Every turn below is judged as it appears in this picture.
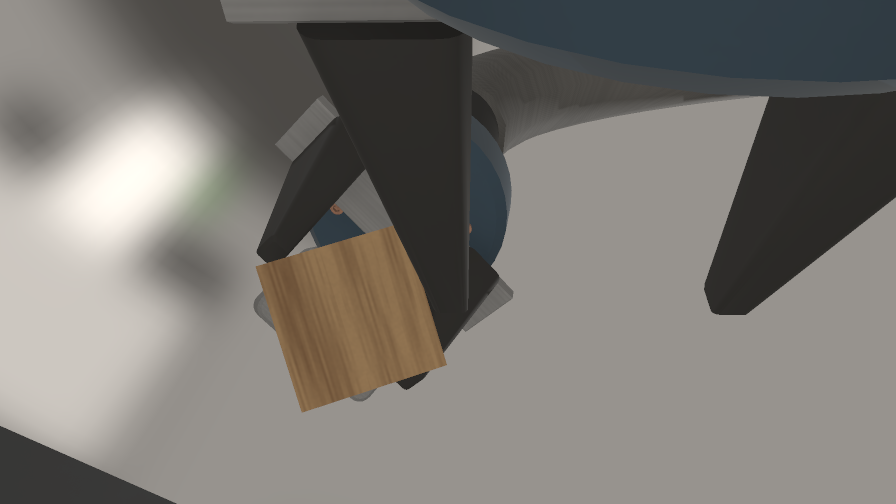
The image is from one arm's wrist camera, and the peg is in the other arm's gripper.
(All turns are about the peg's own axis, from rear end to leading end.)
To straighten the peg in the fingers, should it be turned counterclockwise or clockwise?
counterclockwise
